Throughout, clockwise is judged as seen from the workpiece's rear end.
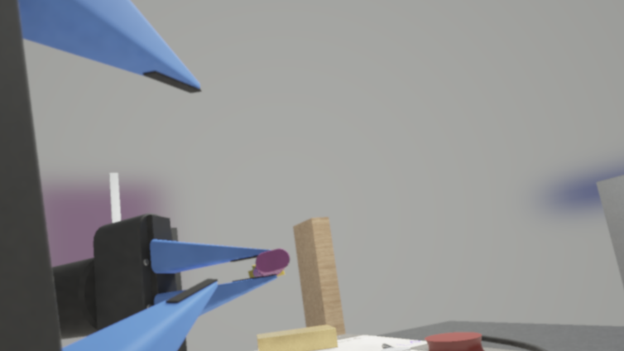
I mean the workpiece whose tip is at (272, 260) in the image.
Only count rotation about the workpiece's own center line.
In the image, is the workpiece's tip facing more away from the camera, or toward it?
Toward
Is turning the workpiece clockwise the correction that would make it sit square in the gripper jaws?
No
